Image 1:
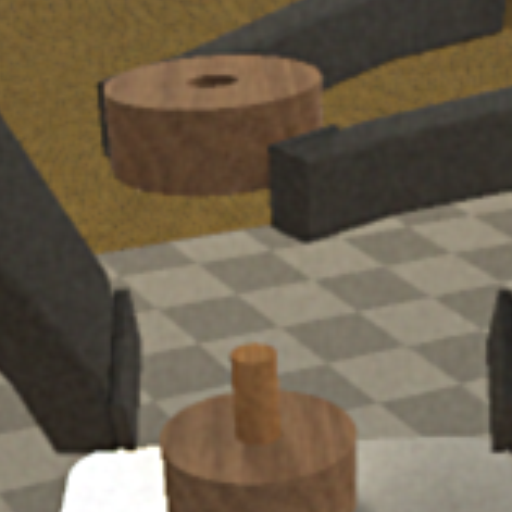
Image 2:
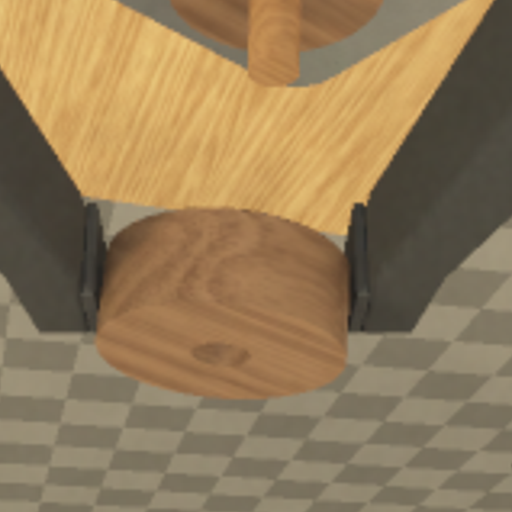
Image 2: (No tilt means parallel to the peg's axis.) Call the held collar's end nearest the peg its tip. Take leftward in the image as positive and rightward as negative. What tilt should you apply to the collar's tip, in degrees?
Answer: 2°

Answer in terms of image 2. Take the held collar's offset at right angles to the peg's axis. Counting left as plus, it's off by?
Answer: 6 mm
